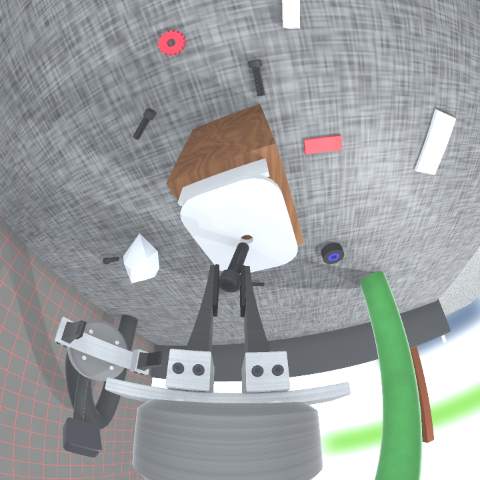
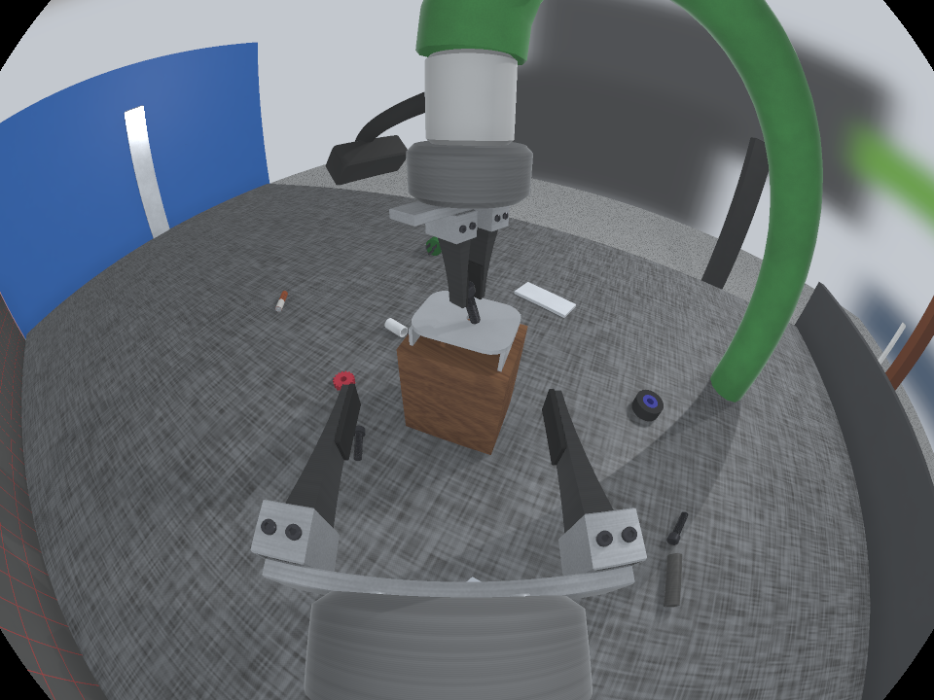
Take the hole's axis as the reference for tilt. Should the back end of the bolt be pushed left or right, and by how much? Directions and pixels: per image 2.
Right, 16°

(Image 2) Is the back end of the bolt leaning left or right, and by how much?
Left, 16°

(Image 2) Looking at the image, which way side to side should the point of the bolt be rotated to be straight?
Left

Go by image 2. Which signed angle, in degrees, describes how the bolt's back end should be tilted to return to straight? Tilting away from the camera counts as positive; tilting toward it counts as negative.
+7°

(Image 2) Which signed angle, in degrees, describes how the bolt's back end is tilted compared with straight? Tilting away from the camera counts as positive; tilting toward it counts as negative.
-7°

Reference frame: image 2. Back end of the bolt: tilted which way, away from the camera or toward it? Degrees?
Toward the camera, 7°

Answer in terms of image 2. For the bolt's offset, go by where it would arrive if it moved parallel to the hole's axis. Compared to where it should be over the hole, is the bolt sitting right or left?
right

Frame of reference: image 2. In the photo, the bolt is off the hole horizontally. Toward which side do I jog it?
The left side

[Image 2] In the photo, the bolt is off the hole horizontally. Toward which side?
The right side

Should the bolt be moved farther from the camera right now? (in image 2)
Yes

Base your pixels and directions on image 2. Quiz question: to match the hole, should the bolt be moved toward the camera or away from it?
Away from it
